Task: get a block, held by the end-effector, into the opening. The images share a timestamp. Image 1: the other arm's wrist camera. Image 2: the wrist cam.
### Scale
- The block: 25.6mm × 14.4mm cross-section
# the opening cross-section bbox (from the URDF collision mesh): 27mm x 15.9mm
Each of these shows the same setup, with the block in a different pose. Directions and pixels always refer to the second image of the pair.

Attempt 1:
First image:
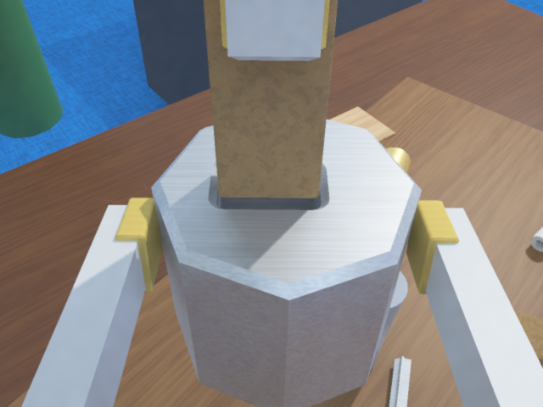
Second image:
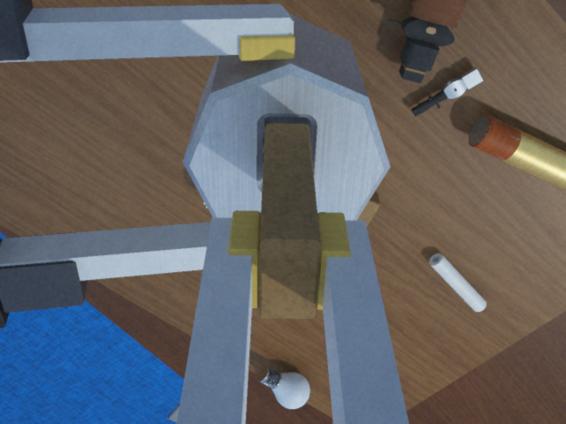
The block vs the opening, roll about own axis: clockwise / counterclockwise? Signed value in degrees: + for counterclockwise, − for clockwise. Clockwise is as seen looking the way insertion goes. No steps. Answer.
0

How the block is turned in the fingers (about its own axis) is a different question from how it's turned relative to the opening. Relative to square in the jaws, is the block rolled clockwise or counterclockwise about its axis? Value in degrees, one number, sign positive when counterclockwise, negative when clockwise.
0

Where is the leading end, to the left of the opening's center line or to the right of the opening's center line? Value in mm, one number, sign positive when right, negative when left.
0.0
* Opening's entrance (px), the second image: (286, 155)
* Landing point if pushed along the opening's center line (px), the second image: (286, 155)

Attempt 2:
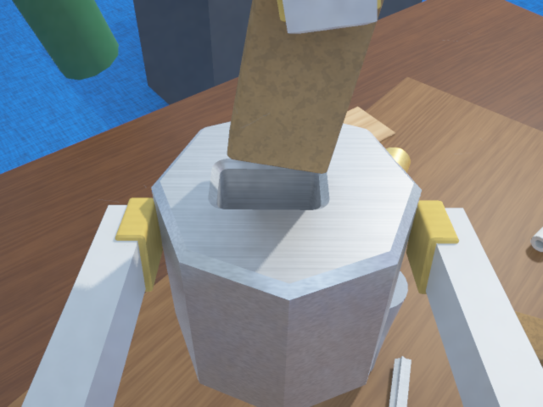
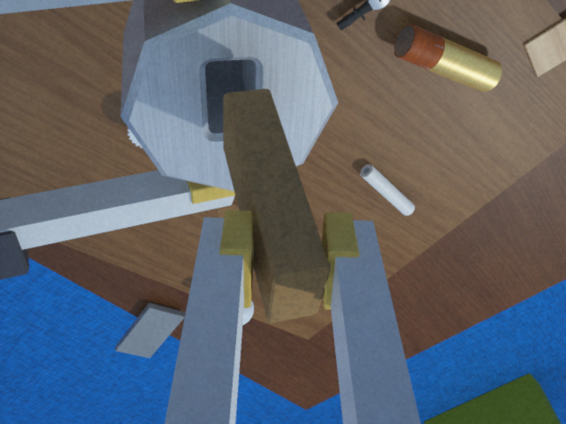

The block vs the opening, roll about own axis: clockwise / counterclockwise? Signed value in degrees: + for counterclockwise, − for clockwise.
0

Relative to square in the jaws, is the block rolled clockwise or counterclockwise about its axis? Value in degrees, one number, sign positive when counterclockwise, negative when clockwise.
-3

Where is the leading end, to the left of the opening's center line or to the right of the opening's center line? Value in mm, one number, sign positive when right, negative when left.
+2.9
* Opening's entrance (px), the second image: (232, 101)
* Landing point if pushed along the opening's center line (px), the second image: (242, 106)

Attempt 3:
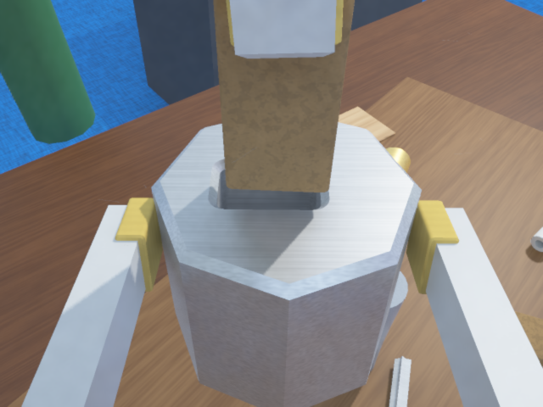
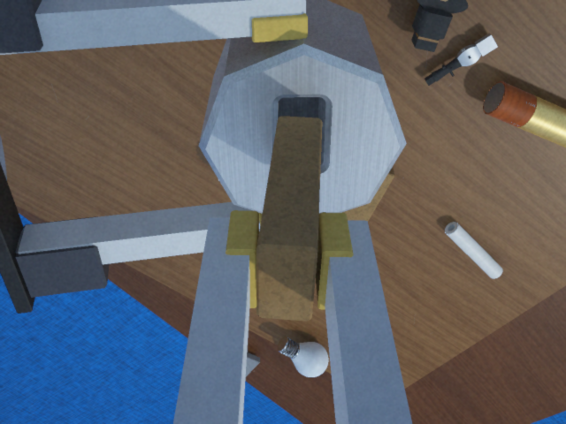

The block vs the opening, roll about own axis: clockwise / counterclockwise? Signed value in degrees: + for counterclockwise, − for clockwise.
-2

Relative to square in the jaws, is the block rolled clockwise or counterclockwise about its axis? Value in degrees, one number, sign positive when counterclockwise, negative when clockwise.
0

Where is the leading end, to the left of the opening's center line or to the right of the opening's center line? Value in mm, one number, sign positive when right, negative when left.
-1.3
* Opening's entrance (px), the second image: (301, 136)
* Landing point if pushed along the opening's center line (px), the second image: (297, 142)

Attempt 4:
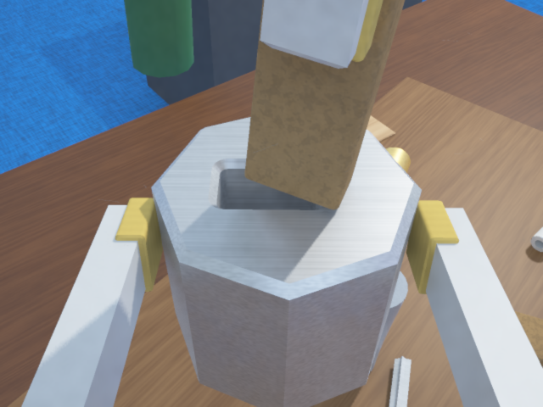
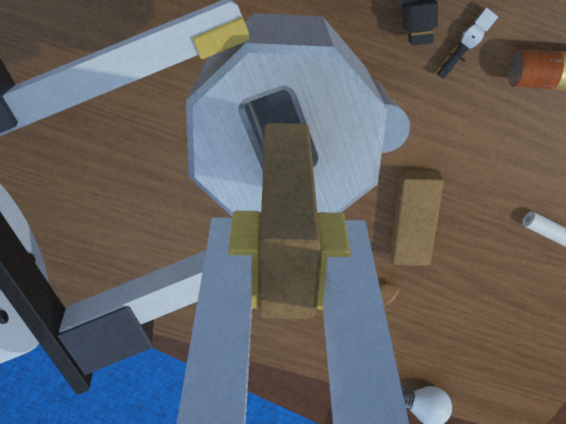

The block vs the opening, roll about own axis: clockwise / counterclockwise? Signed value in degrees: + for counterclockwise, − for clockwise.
-22

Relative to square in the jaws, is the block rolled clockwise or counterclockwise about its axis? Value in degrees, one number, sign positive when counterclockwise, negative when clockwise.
0

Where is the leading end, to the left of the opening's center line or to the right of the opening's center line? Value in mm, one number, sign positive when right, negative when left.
+2.4
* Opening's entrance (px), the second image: (279, 134)
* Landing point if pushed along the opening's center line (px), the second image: (286, 154)
